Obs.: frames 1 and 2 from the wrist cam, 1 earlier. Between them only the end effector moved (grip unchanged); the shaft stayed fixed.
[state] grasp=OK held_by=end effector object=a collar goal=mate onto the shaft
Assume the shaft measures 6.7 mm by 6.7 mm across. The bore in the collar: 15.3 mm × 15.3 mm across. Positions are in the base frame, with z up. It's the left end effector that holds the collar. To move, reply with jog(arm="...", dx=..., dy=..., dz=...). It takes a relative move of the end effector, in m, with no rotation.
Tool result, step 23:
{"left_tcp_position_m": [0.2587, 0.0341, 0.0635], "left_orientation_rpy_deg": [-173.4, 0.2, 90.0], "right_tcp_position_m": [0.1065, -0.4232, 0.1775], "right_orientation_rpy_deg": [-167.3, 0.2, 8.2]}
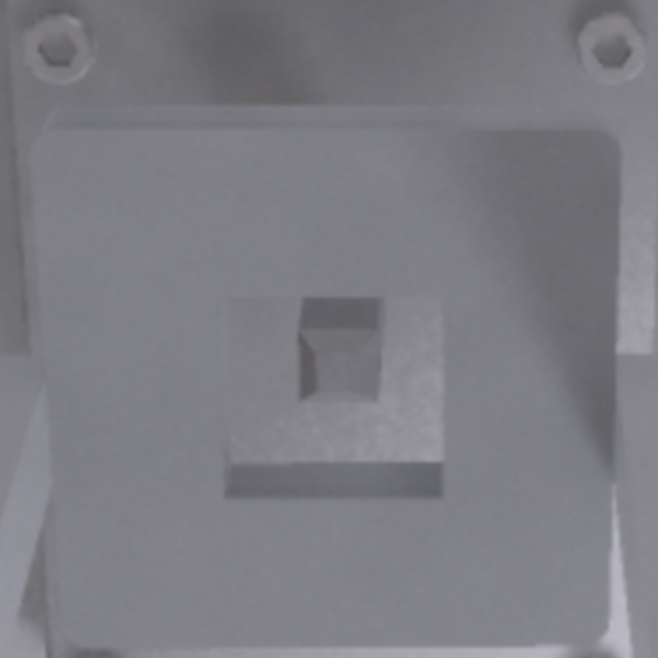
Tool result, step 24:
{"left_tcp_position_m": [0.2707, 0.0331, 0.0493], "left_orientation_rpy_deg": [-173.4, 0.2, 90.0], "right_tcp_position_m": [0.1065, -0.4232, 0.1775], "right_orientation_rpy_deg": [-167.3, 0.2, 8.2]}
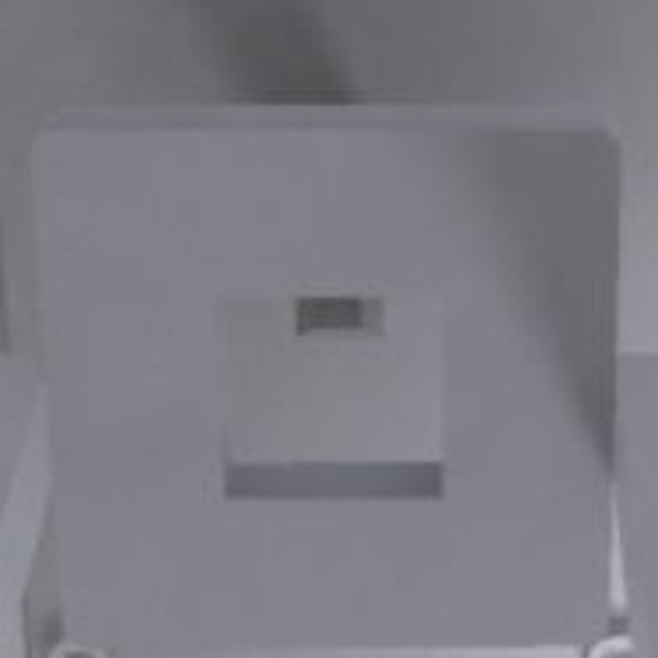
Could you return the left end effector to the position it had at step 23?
jog(arm="left", dx=-0.0120, dy=0.0010, dz=0.0142)
